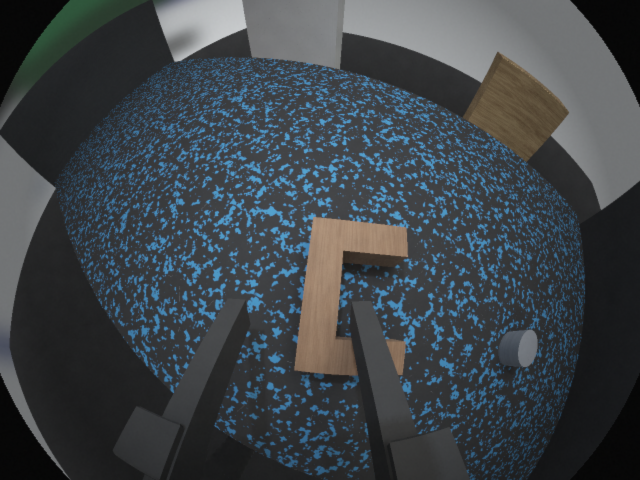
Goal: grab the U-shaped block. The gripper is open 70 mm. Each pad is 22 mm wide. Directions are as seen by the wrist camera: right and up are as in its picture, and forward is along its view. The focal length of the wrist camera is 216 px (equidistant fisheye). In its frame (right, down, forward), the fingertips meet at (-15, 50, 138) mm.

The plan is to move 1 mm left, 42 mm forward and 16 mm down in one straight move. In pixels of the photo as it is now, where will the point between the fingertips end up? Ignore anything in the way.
(302, 316)

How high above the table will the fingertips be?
0 mm

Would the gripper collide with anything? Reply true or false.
true
